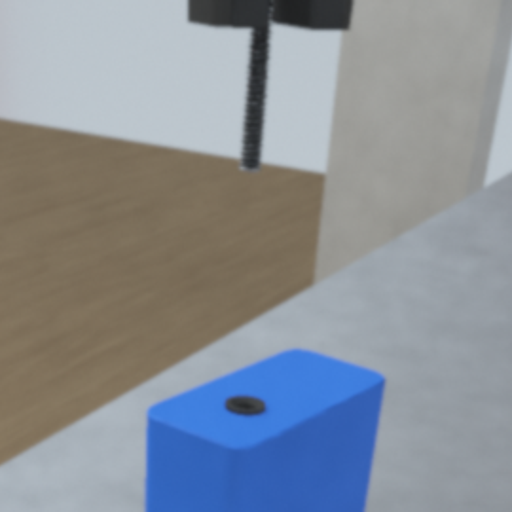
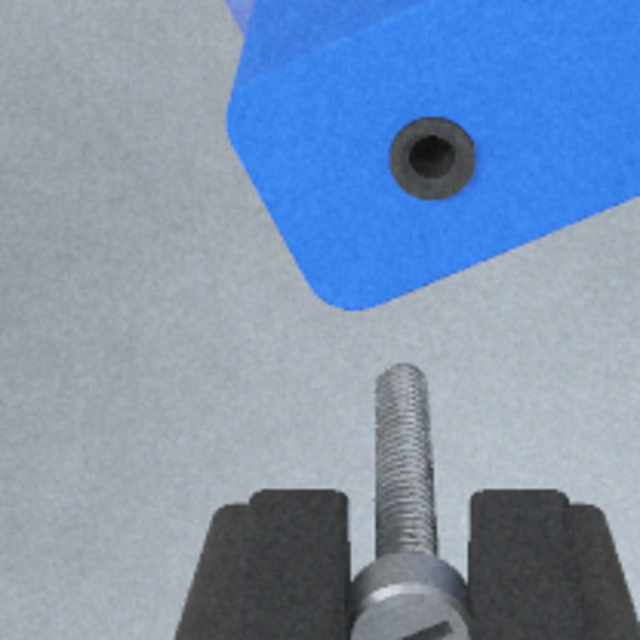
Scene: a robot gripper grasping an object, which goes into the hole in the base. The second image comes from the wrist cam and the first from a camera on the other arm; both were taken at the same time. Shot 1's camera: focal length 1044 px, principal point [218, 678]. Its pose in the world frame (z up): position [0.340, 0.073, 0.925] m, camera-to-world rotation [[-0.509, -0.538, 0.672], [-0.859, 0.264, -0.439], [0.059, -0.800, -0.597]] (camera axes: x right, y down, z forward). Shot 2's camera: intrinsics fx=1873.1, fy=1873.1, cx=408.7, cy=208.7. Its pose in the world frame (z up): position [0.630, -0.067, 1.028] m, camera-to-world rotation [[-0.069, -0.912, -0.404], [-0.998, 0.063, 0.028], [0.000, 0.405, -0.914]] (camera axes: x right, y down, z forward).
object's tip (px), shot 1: [249, 169]
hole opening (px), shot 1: [245, 403]
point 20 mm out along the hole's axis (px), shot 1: [251, 321]
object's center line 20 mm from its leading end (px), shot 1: [258, 62]
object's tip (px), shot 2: [401, 385]
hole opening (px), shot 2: [432, 160]
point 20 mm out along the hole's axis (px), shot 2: [434, 232]
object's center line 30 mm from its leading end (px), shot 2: [407, 573]
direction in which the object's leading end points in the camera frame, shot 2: [-0.02, -0.39, 0.92]
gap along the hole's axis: 53 mm
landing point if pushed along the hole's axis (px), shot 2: [402, 162]
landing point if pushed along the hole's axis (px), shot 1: [233, 405]
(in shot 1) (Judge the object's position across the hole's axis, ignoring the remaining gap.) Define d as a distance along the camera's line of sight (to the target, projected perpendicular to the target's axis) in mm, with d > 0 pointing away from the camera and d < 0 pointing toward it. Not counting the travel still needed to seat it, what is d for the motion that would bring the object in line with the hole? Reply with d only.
2
